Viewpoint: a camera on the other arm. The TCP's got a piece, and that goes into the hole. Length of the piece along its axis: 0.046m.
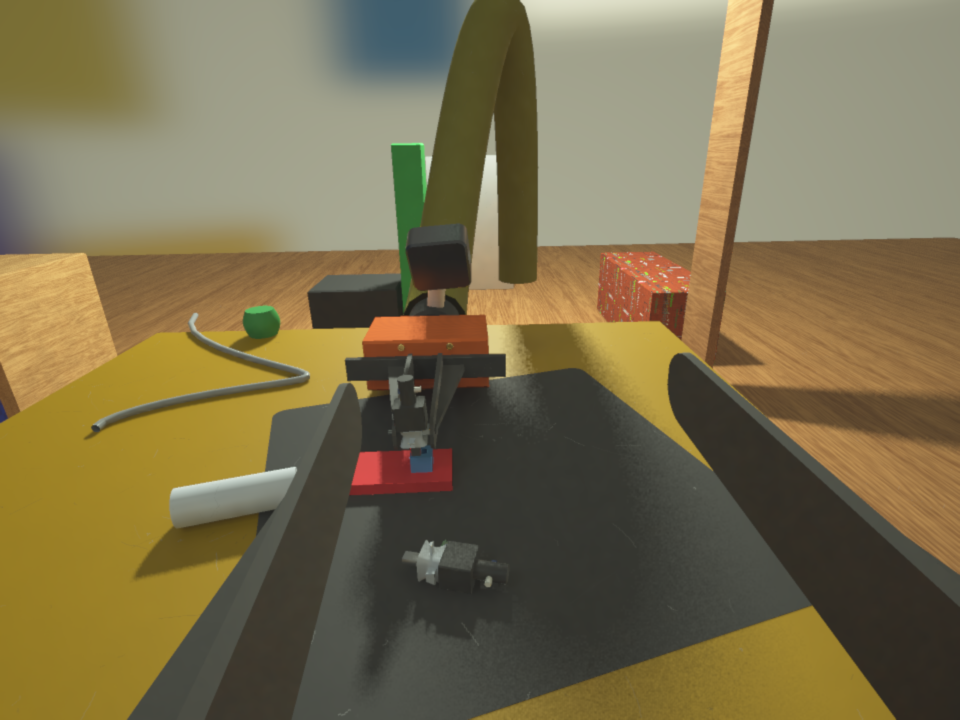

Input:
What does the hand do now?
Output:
Tilt the piece's rear end 4° right, pivoting on its tip. Shift the piece 3 mm right and 7 mm away from the camera. Then push it straight in.
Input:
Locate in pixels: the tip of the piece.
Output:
[416, 454]
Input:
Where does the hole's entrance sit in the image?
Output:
[421, 451]
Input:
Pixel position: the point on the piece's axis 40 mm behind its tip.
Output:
[406, 388]
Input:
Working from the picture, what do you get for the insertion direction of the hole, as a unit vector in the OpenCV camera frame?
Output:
[0.02, 0.93, 0.38]
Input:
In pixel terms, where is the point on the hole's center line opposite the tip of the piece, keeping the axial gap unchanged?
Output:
[420, 447]
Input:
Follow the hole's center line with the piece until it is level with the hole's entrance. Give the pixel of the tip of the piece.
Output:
[416, 459]
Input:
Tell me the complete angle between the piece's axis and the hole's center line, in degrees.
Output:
4°
